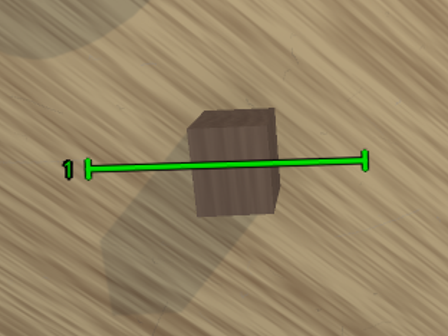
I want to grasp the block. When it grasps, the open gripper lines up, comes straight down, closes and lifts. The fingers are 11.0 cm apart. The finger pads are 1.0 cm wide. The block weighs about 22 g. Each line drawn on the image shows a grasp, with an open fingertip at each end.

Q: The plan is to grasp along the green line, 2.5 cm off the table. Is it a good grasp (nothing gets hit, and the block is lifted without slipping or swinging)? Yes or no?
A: Yes
